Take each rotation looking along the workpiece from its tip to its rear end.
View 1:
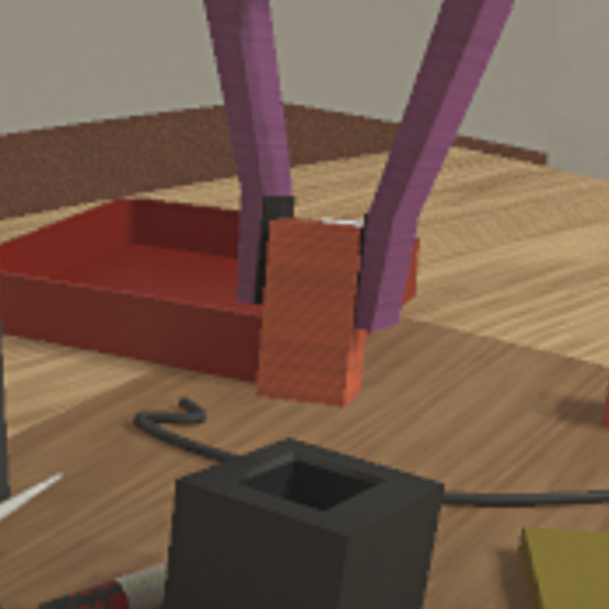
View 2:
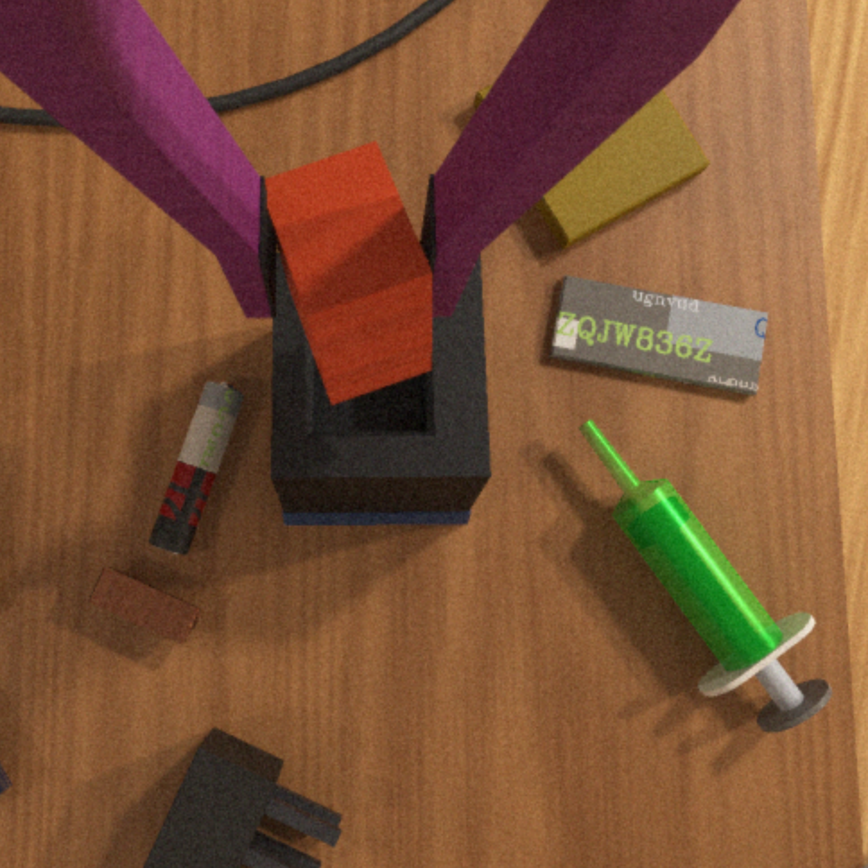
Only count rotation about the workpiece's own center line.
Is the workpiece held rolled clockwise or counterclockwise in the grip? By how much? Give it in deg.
Clockwise, 19°

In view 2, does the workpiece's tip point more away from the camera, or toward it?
Away
